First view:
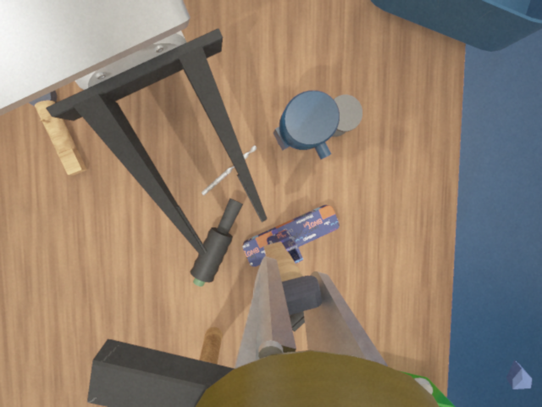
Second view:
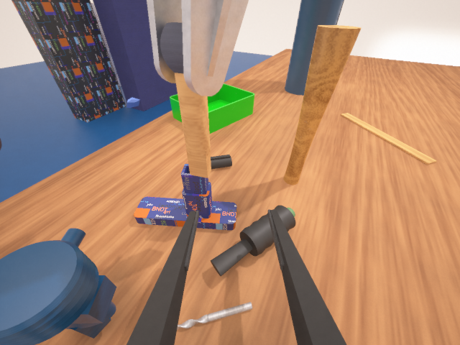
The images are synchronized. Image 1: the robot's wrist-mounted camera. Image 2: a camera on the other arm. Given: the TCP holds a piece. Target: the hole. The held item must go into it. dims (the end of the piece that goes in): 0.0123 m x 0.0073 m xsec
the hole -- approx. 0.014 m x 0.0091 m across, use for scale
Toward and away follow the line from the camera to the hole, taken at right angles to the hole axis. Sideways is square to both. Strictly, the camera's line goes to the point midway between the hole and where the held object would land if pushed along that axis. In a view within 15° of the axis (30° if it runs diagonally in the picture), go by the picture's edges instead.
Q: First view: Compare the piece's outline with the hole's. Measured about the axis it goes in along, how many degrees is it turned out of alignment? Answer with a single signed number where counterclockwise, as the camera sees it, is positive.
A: -10.4 degrees
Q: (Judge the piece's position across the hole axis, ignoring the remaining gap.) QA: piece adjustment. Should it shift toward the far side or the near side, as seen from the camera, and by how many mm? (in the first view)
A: Far side, 14.1 mm
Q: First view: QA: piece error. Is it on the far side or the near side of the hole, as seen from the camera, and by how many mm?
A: Near side, 14.1 mm
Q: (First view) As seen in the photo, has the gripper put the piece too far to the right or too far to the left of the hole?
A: It has put it too far to the left.
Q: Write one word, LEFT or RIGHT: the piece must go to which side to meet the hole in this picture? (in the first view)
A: RIGHT
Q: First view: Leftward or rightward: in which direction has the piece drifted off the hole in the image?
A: Leftward
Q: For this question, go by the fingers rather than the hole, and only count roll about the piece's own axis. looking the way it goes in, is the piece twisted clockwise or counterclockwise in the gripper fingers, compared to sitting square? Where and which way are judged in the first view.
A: counterclockwise
